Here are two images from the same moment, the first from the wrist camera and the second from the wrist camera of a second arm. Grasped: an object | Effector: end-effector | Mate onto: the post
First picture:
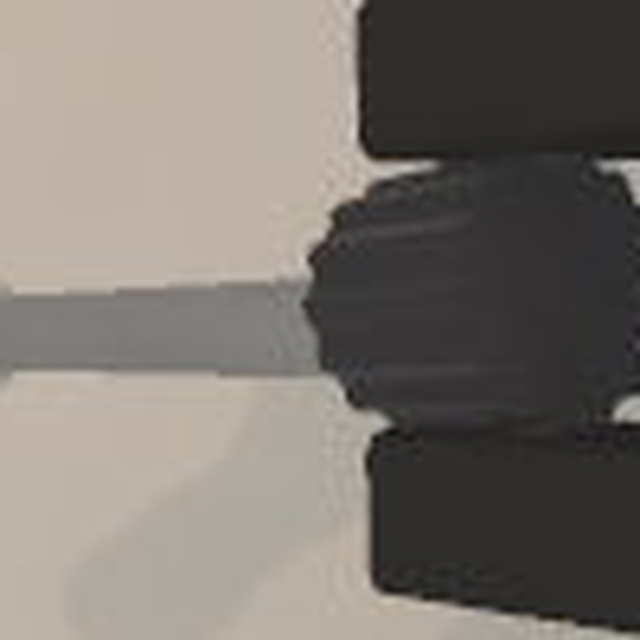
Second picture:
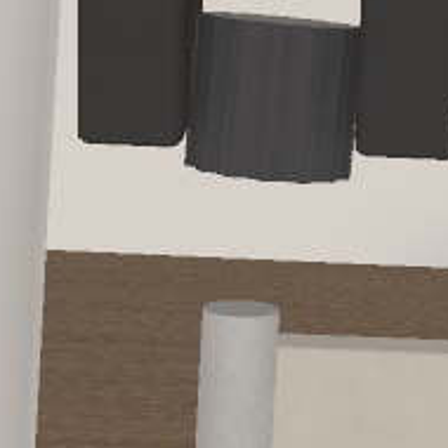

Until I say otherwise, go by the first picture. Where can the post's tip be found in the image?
[333, 327]
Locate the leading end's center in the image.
[408, 302]
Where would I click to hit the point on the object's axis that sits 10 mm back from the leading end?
[506, 293]
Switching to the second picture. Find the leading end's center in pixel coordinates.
[267, 169]
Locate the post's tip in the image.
[241, 308]
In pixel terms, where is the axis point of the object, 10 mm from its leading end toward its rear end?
[276, 73]
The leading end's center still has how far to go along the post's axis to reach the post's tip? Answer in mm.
13.8 mm
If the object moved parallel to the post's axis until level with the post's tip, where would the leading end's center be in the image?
[260, 302]
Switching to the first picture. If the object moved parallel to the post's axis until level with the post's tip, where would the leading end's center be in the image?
[294, 306]
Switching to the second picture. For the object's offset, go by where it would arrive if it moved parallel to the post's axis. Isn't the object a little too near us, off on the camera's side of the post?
No
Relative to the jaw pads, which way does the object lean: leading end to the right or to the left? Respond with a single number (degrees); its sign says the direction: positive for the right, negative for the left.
-3
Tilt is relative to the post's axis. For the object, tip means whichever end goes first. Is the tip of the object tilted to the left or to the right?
The tip is tilted to the left.
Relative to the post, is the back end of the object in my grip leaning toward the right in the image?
Yes
